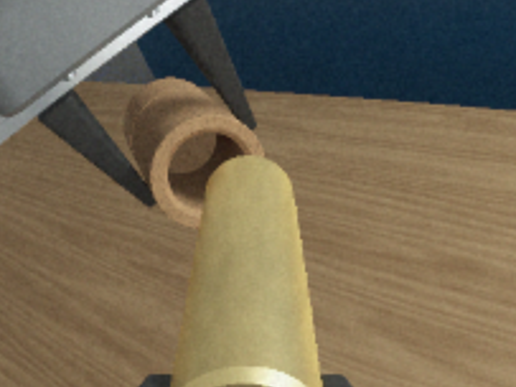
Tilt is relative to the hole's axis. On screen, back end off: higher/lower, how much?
Lower, 2°
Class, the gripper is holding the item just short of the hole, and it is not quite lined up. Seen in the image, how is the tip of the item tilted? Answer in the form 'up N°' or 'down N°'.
up 2°
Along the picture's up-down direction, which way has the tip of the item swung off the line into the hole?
Upward
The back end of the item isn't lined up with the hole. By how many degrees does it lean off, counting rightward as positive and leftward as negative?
-17°
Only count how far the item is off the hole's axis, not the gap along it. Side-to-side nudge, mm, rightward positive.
-7.0 mm
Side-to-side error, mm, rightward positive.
7.0 mm
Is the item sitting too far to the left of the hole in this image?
No
